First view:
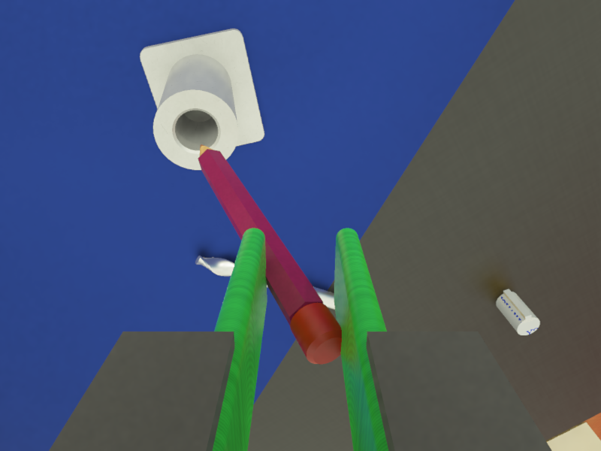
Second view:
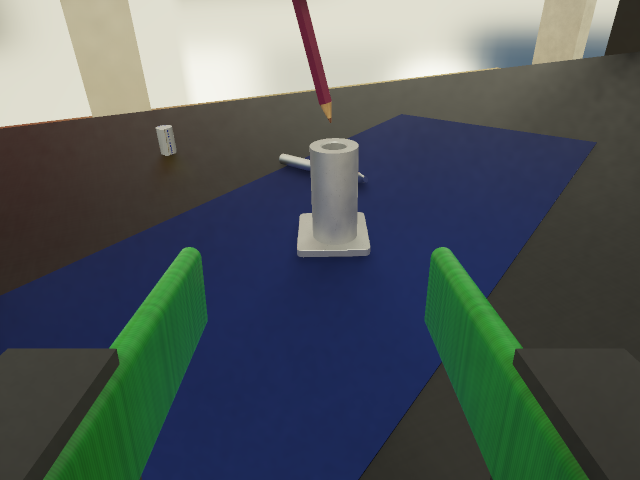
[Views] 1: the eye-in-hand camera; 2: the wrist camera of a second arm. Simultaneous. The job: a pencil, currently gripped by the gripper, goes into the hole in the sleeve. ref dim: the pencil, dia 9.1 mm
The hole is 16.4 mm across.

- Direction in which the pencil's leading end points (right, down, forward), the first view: [-0.41, -0.53, 0.74]
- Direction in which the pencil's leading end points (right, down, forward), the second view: [0.27, 0.88, 0.39]
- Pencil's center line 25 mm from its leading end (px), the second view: (320, 82)
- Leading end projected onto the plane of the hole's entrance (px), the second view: (331, 145)

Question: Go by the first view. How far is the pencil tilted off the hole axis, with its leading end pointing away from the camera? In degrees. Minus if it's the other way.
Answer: -1
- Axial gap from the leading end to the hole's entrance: 1.5 cm

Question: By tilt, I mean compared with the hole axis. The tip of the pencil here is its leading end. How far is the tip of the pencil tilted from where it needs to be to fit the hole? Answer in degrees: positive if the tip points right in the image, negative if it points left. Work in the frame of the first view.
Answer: -15°

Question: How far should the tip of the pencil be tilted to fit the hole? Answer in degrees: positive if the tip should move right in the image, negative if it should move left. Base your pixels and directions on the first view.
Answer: +15°
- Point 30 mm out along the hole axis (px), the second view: (333, 98)
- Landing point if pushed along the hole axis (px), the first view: (202, 131)
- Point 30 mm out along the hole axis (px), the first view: (194, 162)
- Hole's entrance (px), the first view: (196, 131)
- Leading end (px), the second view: (330, 122)
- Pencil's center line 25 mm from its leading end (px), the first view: (221, 177)
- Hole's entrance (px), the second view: (334, 145)
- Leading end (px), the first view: (201, 145)
